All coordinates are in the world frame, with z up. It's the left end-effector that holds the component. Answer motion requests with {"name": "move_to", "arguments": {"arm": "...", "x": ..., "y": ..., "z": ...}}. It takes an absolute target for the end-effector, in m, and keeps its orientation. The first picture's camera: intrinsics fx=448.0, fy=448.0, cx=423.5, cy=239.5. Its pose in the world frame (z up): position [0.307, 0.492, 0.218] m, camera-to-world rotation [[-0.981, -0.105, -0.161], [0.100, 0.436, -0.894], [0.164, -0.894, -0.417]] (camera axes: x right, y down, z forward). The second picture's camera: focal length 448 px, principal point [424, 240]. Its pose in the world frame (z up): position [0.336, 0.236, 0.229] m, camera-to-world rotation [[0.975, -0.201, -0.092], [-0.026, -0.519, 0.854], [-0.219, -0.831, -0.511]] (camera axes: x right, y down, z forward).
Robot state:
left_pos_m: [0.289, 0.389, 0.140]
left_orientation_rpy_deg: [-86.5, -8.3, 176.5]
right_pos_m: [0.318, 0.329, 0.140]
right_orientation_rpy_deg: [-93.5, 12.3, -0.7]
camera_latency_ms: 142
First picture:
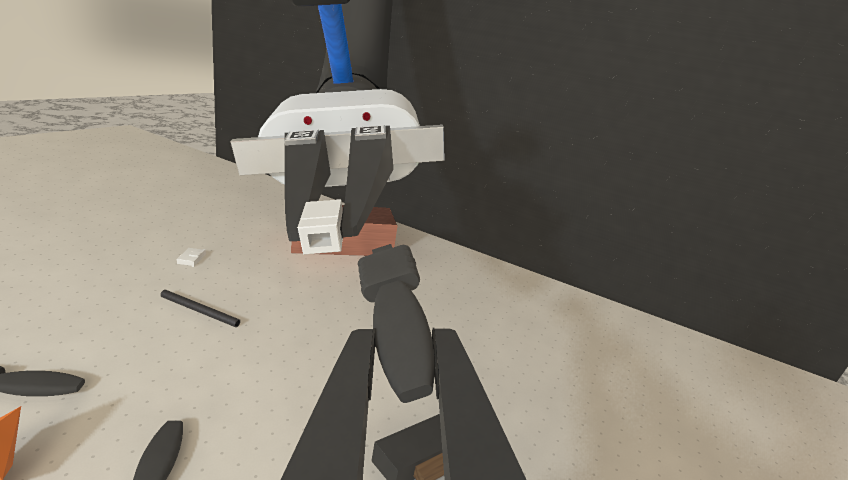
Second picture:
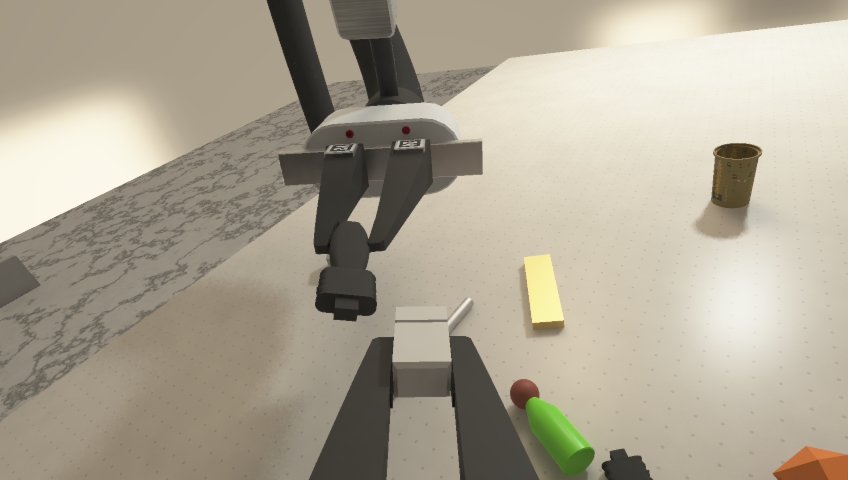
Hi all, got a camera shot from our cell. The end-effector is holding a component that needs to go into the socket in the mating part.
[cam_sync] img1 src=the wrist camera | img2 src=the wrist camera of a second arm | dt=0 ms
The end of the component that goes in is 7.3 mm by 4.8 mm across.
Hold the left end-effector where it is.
{"name": "move_to", "arguments": {"arm": "left", "x": 0.289, "y": 0.389, "z": 0.140}}
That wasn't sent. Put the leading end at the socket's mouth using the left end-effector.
{"name": "move_to", "arguments": {"arm": "left", "x": 0.313, "y": 0.381, "z": 0.138}}
